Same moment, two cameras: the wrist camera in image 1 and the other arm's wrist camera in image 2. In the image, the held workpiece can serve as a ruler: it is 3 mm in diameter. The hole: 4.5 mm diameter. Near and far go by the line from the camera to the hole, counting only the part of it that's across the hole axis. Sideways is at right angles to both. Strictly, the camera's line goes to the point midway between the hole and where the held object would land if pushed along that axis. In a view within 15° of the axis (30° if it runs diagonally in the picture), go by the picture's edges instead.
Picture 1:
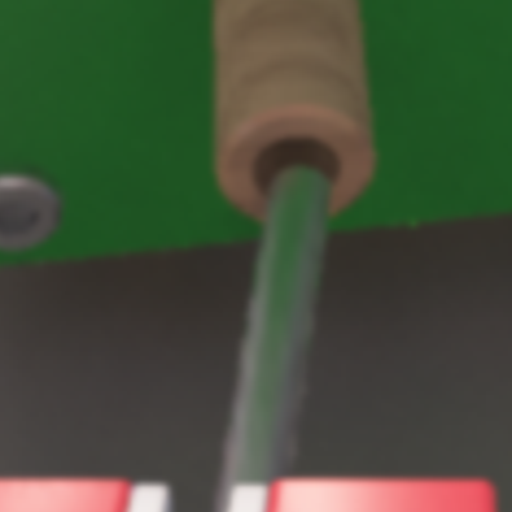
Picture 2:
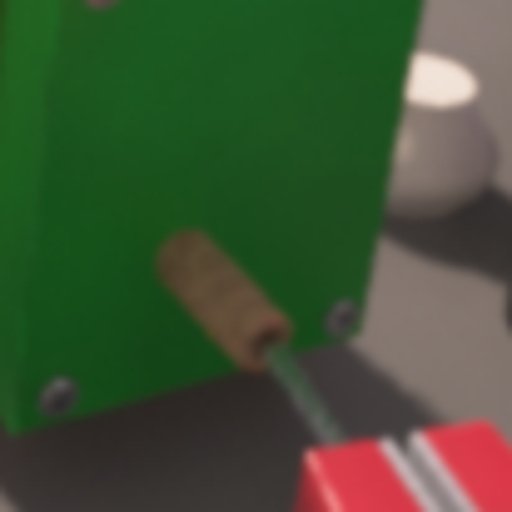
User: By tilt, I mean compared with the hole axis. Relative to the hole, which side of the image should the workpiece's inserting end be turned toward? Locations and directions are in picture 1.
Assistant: Left
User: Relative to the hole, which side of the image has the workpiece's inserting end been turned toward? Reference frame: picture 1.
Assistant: Right
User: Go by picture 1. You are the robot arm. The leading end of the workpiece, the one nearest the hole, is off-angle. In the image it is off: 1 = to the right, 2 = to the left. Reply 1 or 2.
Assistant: 1
